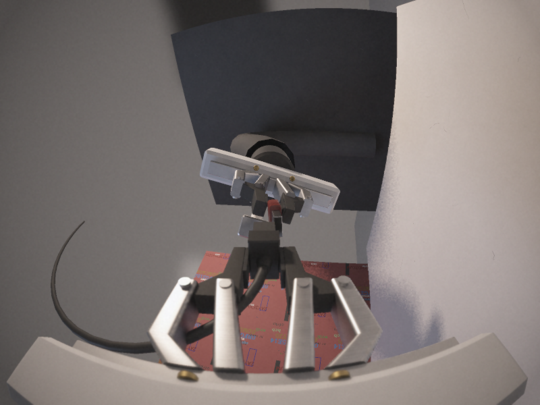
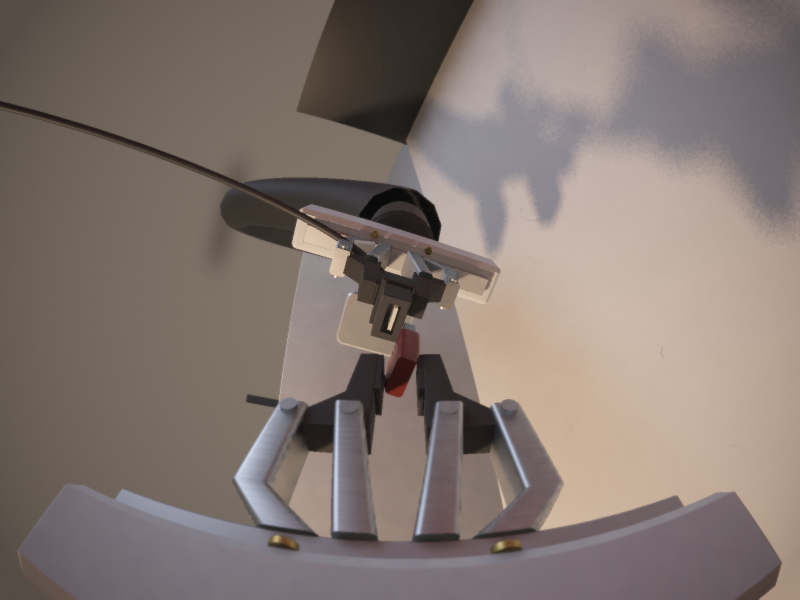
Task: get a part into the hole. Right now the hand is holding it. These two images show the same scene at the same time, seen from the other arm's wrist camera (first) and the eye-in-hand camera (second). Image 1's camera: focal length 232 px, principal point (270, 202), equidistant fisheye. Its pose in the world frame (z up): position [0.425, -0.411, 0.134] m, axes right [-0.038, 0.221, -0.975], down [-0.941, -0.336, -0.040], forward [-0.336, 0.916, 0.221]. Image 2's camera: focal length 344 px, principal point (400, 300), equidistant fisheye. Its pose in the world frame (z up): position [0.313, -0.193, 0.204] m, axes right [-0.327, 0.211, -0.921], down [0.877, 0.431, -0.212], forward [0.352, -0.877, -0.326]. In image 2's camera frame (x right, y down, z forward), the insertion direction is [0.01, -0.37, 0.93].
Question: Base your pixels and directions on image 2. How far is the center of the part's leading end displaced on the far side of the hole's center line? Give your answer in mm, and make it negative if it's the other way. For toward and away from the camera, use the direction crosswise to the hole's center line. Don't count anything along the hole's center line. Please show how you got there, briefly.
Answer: Tip at (405, 337), hole at (390, 319)
Gap along the axis ≈ 0.9 mm
Pushed straight in, it lands at (405, 336)
Its miss has a component of 16.3 px further from the camera
Scale that way ≈ 2.35 px/mm
Offset = 16.3 / 2.35 = 6.9 mm
Final answer: 6.9
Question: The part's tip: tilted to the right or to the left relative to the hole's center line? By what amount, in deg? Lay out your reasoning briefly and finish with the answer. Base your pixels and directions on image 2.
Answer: Tip at (405, 337)
30 mm back along its center line: (400, 375)
If it were straight, that would be at (404, 382)
The difference has a component of 5.1 px to the left
At about 3.27 px/mm, that's 5.1 / 3.27 = 1.6 mm
Its tail end leans asin(1.6 / 30) = 3° that way, so its tip points to the right
Final answer: right, 3°
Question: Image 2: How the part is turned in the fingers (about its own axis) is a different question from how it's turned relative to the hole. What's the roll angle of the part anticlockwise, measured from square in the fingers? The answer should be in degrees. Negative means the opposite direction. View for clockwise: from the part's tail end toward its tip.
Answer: -20
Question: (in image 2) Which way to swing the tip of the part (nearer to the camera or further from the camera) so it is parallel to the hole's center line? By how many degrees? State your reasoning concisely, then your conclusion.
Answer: If it were straight, the part would be seen about 28° from end-on
It's seen about 23° from end-on
Its tail end leans 28 - 23 = 5° nearer to the camera, so its tip points further from the camera
Final answer: nearer, 5°
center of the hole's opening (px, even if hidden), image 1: (264, 236)
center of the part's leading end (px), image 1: (278, 227)
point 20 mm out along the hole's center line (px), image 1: (264, 221)
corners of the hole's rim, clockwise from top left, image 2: (388, 303), (401, 306), (391, 335), (379, 331)
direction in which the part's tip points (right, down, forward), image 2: [0.06, -0.29, 0.96]
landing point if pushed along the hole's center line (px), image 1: (278, 228)
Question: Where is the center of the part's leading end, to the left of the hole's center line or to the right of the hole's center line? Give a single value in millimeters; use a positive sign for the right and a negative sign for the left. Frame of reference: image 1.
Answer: 7.7
